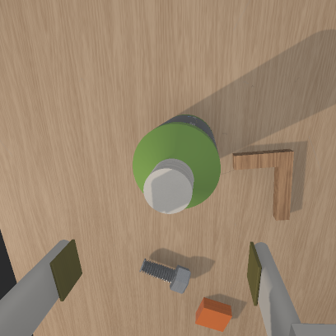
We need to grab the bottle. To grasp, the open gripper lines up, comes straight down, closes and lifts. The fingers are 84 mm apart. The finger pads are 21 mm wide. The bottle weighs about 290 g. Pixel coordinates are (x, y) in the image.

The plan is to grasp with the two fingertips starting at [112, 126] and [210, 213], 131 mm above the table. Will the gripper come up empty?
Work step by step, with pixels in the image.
Way in: clear.
The fingers overlap it by 21 mm from their tips.
Width at the pads: 28 mm
Once gripped, the pads press on it head-on.
Weight: about 290 g
Center of mass: [181, 156], 0 mm horizontally from the middle of where it's gripped
The pads can hold that.
Answer: No.
